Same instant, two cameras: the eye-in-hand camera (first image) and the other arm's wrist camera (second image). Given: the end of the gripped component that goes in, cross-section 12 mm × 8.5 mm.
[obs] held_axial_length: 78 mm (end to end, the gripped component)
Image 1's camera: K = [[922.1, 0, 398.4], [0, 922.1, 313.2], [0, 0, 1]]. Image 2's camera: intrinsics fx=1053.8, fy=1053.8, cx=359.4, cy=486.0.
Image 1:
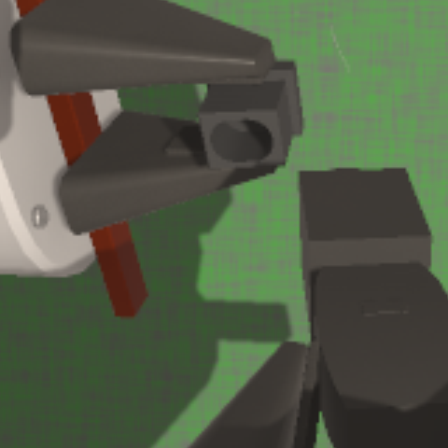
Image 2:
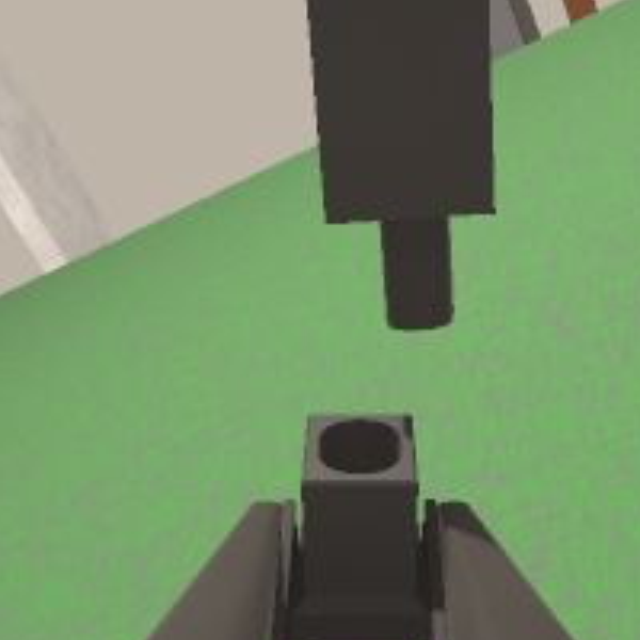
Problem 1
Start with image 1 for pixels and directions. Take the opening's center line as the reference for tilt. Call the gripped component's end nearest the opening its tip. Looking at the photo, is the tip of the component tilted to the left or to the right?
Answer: To the left.
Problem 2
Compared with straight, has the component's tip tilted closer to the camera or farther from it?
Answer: Farther from the camera.
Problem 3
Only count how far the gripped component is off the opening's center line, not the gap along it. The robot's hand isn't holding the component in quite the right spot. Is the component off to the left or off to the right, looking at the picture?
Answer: It's off to the right.
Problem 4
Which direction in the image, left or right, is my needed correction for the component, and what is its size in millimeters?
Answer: Left, 22 mm
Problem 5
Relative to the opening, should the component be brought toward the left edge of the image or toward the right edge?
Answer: It should be brought toward the left edge.
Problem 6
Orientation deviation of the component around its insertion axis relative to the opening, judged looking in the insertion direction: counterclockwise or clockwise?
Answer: clockwise
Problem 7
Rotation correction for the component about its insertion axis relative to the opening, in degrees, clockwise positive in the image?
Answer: -6
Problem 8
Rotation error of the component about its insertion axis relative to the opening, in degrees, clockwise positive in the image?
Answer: +6
